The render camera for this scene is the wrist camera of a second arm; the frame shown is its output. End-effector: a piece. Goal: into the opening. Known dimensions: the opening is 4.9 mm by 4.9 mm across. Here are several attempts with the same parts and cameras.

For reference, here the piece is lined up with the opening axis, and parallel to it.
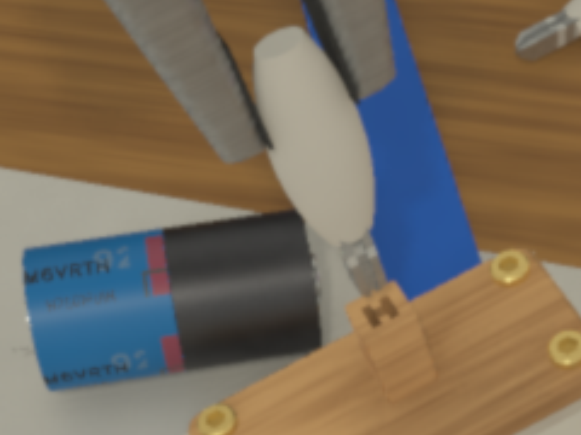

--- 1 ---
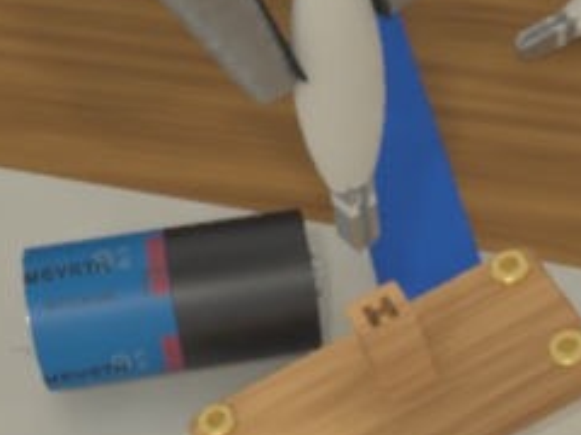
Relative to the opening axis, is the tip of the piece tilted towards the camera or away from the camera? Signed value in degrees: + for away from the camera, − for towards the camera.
-1
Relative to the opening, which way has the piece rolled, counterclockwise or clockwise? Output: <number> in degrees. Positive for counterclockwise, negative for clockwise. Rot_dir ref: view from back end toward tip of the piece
14
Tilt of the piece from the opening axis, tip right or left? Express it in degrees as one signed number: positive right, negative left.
-9
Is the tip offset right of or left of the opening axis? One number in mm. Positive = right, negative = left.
0.6
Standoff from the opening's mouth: 14.6 mm

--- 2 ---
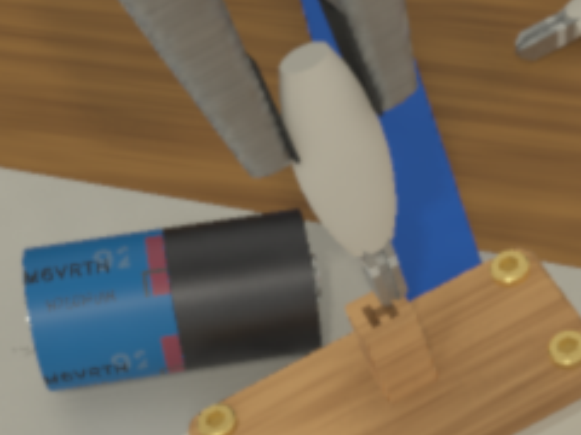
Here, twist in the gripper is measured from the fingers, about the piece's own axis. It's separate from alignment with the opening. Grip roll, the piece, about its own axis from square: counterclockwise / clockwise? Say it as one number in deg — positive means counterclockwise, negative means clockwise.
0
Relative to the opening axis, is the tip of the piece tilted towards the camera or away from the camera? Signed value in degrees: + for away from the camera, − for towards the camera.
0
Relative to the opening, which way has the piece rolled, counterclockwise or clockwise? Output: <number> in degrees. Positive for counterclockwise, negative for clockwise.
2
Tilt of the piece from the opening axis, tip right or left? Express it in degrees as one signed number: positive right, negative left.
0
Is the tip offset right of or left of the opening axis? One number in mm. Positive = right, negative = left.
2.5
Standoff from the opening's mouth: 1.5 mm

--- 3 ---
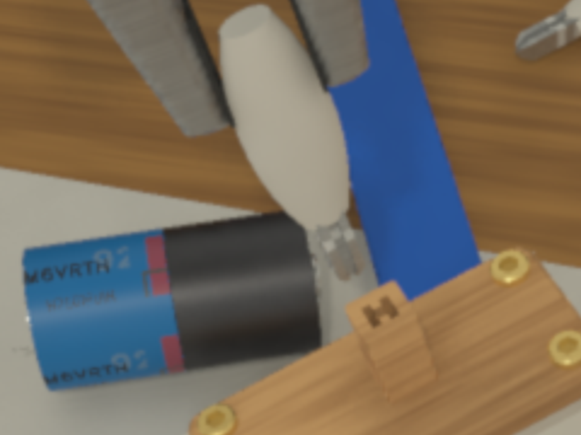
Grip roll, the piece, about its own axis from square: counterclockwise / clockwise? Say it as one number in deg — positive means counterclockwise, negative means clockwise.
13
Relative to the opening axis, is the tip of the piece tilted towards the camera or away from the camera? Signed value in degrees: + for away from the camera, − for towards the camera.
0
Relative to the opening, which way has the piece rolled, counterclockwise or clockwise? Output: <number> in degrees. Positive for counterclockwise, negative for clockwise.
2
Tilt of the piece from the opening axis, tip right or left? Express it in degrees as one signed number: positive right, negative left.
1
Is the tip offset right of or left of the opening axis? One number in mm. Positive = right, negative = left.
-2.2
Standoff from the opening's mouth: 11.4 mm

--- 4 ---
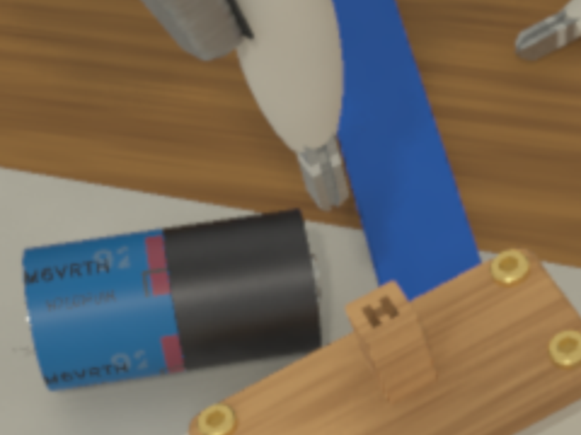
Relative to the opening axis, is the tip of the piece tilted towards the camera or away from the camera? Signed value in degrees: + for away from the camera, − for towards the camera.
2
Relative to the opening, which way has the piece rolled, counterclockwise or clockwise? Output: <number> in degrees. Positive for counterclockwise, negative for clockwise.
3
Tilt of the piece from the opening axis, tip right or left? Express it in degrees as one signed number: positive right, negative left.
-4
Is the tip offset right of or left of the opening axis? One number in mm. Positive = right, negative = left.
-1.2
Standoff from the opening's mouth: 25.7 mm

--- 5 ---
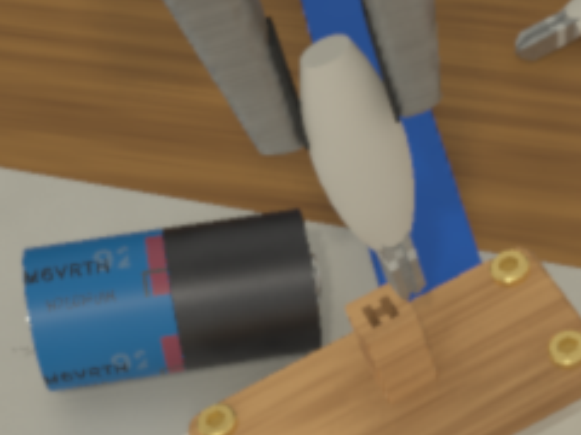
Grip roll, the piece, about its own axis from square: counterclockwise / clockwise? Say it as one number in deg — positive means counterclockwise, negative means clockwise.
19
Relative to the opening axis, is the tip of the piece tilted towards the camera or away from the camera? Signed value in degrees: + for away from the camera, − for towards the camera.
0
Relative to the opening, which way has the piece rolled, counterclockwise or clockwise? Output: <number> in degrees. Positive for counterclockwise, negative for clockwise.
4
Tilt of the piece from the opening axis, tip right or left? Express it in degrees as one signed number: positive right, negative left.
0
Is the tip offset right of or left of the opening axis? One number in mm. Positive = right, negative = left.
5.5
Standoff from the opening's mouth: 2.2 mm
